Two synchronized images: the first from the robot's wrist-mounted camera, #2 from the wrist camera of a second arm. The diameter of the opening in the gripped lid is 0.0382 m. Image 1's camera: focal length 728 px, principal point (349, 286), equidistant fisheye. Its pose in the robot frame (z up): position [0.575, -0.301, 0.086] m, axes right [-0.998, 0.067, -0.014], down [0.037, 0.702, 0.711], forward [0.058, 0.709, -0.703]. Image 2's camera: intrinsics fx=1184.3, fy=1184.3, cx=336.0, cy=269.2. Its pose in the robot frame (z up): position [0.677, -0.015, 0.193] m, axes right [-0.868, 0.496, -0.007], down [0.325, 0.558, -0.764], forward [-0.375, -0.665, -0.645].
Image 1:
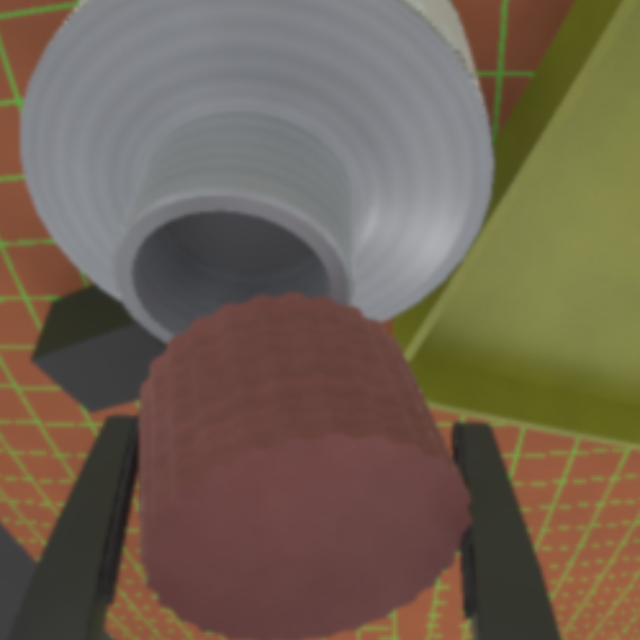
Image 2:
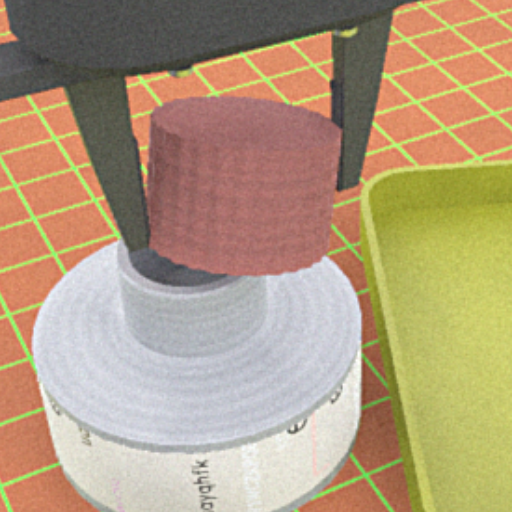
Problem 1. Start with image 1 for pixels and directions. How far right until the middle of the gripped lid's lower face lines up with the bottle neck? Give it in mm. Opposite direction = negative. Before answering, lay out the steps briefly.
Leading end at (277, 410), bottle neck at (230, 289)
Gap along the axis ≈ 10.8 mm
Pushed straight on, it lands at (282, 356)
Its miss has a component of 60.7 px right
Scale that way ≈ 6.45 px/mm
Offset = 60.7 / 6.45 = 9.4 mm
So: -9.4
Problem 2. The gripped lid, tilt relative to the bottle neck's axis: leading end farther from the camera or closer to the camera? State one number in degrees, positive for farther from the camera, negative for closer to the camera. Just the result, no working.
+15
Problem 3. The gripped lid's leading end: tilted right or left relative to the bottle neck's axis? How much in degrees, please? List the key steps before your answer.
Leading end at (277, 410)
20 mm back along its center line: (300, 509)
If it were straight, that would be at (267, 529)
The difference has a component of 28.7 px right
At about 7.4 px/mm, that's 28.7 / 7.4 = 3.9 mm
Its back end leans asin(3.9 / 20) = 11° that way, so its leading end points left
So: 11 degrees left
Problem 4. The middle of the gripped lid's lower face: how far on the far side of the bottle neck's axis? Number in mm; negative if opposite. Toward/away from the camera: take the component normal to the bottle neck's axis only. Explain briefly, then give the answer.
Image 1: leading end at (277, 410), bottle neck at (230, 289)
Image 2: leading end at (236, 239), bottle neck at (189, 246)
Let g be the gap along the axis, d the offset away from image 1's camera, and s the offset to the right in image 1
s ≈ 9.4 mm
In image 1 it looks 16.9 mm out along the axis: 0.73 g + 0.69 d - 0.04 s = 16.9
In image 2 it looks 0.5 mm out along the axis: 0.78 g - 0.62 d + 0.07 s = 0.5
Solving: g = 10.7 mm, d = 13.7 mm
So: +13.7
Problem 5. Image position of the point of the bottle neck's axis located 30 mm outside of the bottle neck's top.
(201, 466)
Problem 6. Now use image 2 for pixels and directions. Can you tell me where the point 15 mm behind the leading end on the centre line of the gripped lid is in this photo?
(242, 177)
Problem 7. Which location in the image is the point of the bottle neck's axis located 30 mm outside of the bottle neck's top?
(178, 143)
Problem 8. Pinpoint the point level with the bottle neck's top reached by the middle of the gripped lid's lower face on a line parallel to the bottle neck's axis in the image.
(239, 275)
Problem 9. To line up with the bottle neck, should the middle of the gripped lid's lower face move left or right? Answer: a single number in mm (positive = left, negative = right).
+11.2
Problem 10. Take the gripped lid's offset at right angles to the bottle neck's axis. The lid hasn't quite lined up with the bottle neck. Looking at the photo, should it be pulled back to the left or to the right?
It should be pulled back to the left.
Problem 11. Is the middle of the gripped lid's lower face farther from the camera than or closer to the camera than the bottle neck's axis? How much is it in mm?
12.4 mm closer
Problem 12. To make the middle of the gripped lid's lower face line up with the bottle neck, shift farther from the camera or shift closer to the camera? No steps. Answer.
Farther
